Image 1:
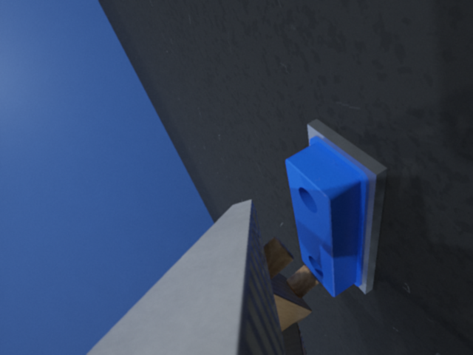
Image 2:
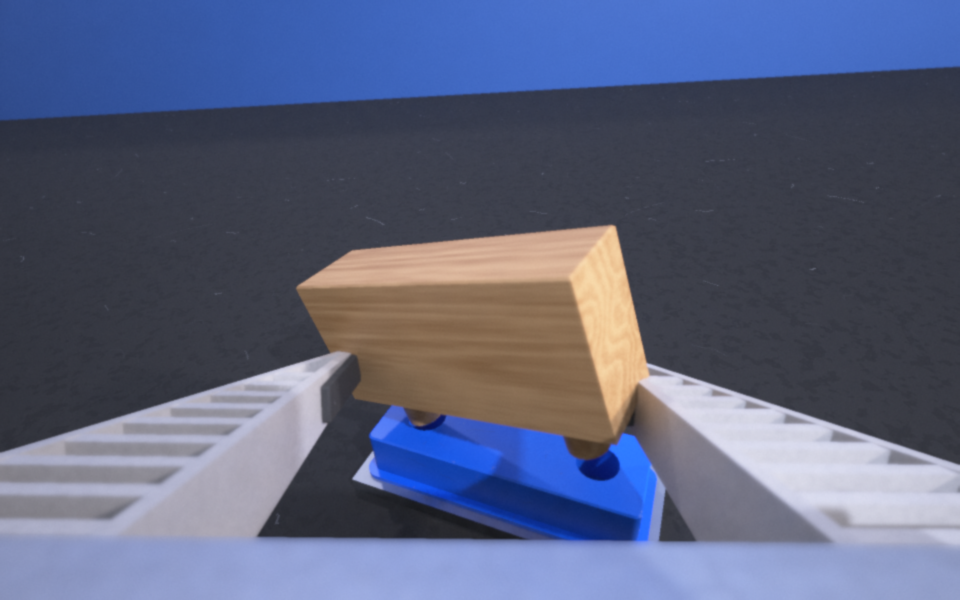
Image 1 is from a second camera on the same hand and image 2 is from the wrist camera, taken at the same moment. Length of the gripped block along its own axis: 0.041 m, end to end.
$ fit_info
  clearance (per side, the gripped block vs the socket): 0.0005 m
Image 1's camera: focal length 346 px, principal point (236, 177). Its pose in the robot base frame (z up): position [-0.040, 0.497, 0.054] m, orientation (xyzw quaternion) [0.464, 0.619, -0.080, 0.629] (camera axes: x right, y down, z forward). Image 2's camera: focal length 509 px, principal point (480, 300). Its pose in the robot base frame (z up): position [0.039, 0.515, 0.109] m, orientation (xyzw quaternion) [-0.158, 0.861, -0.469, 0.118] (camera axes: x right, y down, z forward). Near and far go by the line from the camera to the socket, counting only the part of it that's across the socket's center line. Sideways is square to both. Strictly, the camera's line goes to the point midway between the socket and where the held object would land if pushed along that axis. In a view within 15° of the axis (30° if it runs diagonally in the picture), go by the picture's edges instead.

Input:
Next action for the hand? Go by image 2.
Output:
Swing the gripped block's back end 15 degrees right and 6 degrees towards the camera, pivoting on its leading end. Twist it 9 degrees counterclockwise, as seen from its back end. Shift the gripped block 1.8 mm right and 5.7 mm away from the camera. Then slide it straight in.
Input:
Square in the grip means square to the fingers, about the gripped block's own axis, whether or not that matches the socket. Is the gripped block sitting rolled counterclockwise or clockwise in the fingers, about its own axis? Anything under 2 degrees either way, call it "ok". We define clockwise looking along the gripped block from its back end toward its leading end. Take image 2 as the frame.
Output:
clockwise
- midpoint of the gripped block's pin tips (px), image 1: (300, 261)
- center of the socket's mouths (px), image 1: (312, 237)
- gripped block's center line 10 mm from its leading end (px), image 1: (279, 280)
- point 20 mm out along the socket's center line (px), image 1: (266, 266)
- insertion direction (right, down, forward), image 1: [0.85, -0.48, 0.20]
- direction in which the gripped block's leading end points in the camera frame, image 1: [0.75, -0.66, -0.01]
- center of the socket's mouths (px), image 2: (507, 438)
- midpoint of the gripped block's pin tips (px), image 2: (498, 428)
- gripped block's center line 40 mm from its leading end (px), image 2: (434, 266)
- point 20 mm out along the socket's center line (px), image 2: (504, 373)
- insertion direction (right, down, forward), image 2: [0.05, 0.85, 0.53]
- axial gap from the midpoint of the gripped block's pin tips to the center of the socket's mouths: 9.4 mm
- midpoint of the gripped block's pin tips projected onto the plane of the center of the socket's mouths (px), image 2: (500, 457)
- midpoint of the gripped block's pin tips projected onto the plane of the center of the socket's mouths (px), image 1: (322, 247)
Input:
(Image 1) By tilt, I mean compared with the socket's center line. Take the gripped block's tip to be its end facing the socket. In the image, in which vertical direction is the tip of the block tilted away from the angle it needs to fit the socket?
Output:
Up
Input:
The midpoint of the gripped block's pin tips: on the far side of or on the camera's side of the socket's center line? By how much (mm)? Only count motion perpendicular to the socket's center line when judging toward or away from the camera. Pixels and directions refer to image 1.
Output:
camera's side, 3.2 mm
